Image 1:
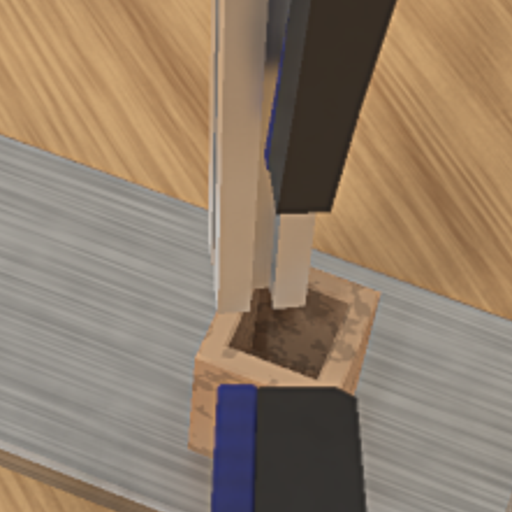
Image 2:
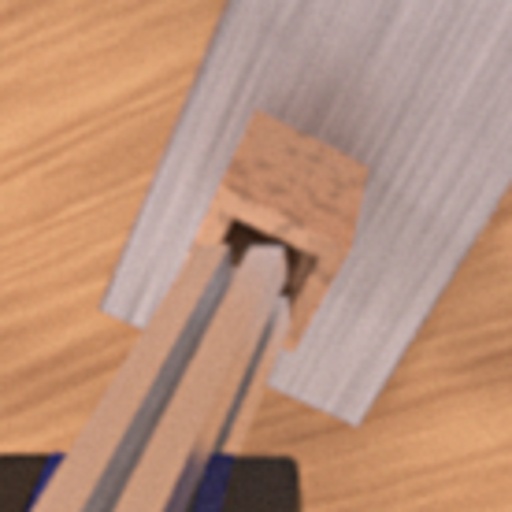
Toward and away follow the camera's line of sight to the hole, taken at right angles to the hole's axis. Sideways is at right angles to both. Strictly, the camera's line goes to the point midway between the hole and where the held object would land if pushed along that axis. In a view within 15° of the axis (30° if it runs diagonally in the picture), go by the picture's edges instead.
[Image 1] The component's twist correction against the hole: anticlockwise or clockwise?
The twist correction is clockwise.
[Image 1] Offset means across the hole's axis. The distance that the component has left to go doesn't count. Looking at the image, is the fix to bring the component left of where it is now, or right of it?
The fix is to bring it right.
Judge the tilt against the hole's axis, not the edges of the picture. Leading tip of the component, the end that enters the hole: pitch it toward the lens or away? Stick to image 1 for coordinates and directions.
Toward the lens
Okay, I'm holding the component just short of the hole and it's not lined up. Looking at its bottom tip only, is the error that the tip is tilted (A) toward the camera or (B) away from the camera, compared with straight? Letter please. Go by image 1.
B
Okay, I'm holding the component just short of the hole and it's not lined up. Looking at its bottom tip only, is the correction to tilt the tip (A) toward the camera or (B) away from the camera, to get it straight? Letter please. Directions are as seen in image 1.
A
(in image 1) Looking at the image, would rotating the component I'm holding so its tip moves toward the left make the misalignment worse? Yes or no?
No
